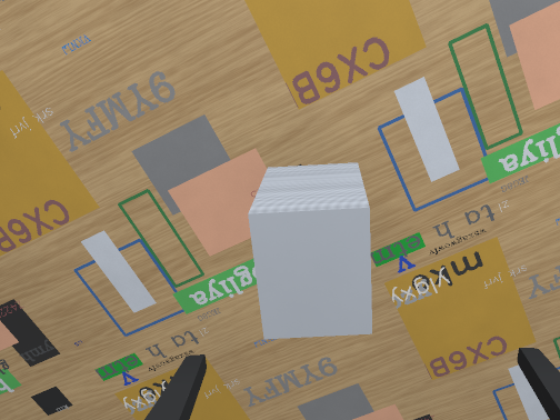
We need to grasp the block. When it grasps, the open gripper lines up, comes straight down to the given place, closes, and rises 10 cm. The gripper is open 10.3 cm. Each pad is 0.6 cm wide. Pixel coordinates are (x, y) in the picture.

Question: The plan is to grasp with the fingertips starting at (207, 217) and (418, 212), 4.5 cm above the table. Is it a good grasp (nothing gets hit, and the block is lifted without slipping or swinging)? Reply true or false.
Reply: true
